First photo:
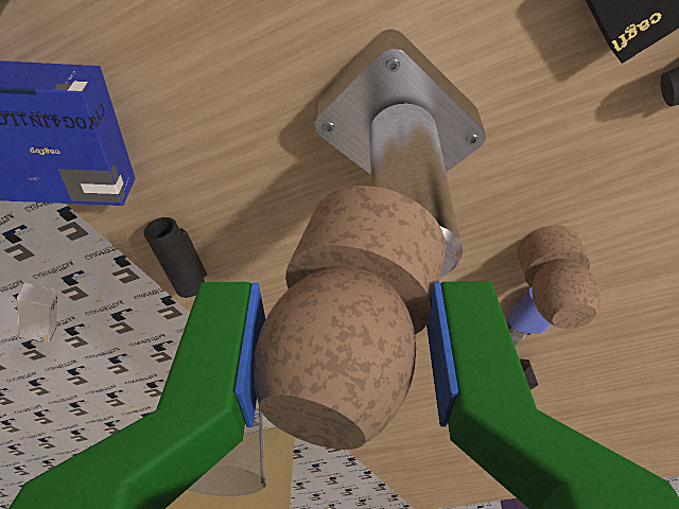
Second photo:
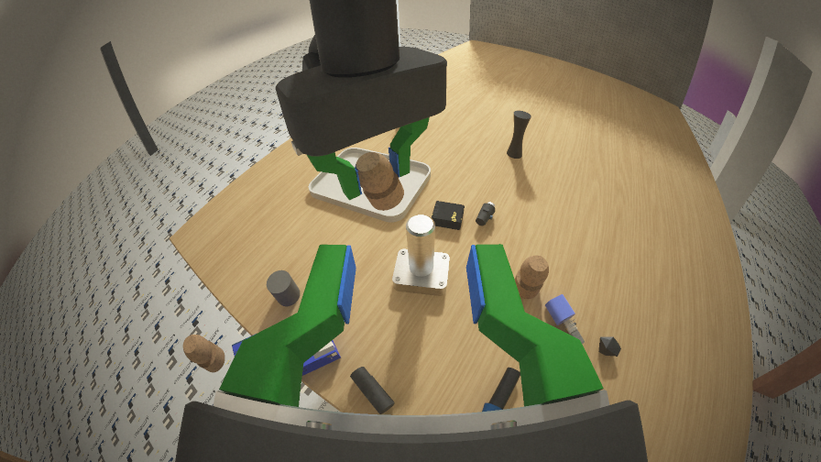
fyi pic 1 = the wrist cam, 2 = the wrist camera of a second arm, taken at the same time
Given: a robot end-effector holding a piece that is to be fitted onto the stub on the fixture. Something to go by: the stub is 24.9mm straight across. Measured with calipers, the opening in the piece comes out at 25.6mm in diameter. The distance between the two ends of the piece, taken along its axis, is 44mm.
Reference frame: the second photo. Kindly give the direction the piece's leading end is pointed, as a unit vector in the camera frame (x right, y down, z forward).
[0.26, 0.47, 0.84]
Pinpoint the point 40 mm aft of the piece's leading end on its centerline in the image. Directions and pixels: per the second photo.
(369, 164)
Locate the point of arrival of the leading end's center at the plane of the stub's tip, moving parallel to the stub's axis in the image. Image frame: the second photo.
(389, 211)
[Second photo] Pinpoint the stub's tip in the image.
(420, 223)
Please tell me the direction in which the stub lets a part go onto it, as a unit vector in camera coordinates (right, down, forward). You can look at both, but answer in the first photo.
[0.00, -0.74, 0.68]
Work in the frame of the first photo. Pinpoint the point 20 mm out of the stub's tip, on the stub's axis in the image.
(427, 317)
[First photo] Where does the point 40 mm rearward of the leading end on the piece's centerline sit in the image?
(318, 403)
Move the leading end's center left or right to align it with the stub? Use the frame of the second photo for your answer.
right
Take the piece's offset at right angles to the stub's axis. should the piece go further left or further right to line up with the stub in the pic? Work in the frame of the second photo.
further right
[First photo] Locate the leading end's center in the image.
(377, 238)
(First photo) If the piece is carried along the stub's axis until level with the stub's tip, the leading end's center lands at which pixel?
(374, 183)
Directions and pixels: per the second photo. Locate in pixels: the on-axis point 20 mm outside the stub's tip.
(420, 206)
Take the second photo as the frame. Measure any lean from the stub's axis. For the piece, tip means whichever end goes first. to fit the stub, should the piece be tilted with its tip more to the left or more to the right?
left
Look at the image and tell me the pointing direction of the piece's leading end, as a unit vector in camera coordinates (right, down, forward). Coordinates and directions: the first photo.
[0.29, -0.73, 0.62]
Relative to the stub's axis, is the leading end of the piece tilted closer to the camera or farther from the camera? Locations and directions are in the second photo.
farther
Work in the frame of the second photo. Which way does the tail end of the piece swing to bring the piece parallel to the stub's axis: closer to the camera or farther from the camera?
farther
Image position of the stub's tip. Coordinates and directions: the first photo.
(419, 260)
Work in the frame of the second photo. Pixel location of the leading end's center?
(387, 195)
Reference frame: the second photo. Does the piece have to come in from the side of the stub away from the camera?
Yes
